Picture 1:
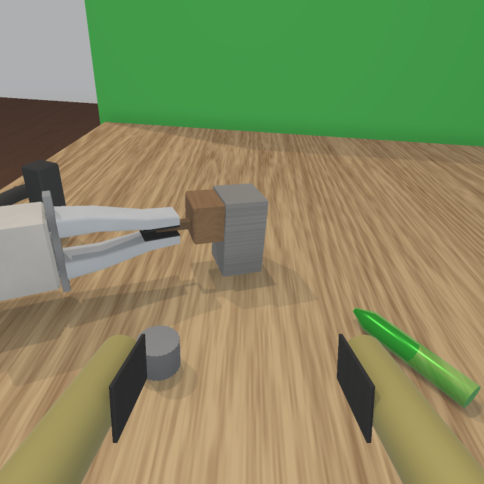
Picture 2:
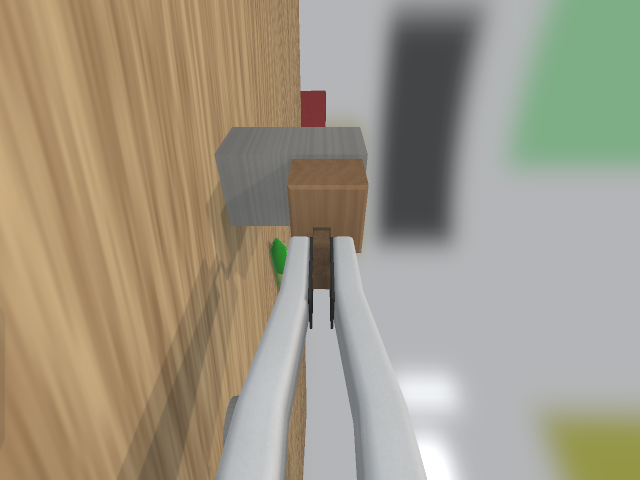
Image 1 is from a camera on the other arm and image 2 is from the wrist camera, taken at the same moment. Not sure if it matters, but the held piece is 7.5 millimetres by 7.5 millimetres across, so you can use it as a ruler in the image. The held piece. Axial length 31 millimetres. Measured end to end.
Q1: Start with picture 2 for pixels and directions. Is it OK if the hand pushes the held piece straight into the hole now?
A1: Yes. It's lined up and straight, so push it straight in.
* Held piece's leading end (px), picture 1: (189, 223)
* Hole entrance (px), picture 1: (190, 223)
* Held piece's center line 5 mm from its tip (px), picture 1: (184, 224)
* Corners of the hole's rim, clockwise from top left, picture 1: (189, 217), (191, 221), (191, 229), (189, 225)
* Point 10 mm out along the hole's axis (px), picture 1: (179, 224)
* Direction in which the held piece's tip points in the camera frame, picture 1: [0.95, -0.11, 0.30]
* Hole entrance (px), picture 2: (321, 235)
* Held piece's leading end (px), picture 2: (321, 236)
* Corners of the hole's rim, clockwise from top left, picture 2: (313, 228), (330, 228), (329, 241), (313, 241)
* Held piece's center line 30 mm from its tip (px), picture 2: (321, 281)
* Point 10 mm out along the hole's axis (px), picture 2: (321, 248)
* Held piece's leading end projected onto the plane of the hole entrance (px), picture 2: (321, 235)
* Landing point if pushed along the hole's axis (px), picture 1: (190, 223)
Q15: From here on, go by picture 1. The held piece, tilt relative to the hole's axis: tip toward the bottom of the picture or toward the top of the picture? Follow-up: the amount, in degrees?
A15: 0 degrees
